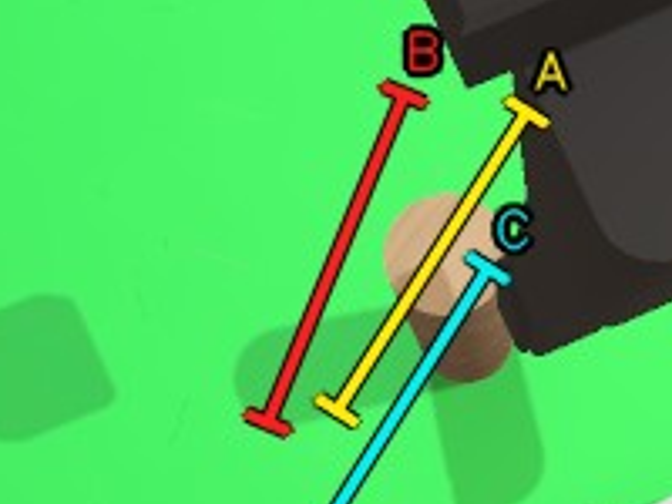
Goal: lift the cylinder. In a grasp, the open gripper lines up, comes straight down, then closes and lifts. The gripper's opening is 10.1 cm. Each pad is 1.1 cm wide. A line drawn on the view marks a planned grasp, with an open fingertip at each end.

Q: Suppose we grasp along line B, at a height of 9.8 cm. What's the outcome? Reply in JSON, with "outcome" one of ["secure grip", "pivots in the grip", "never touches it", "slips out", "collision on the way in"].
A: {"outcome": "never touches it"}
